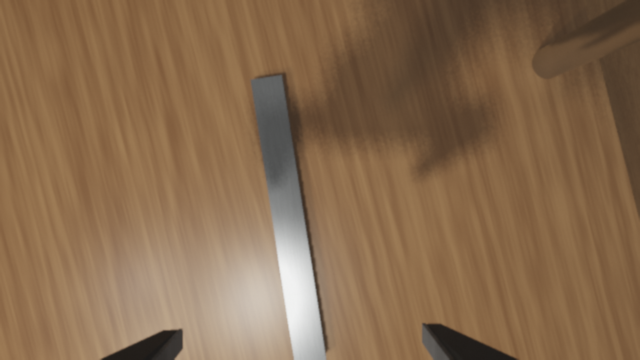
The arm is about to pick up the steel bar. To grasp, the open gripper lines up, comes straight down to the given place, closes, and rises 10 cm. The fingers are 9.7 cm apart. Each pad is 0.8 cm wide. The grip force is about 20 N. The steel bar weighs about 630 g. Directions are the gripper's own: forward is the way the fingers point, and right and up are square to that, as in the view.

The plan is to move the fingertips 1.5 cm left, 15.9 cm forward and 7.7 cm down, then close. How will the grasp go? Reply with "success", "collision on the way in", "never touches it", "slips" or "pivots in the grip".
pivots in the grip
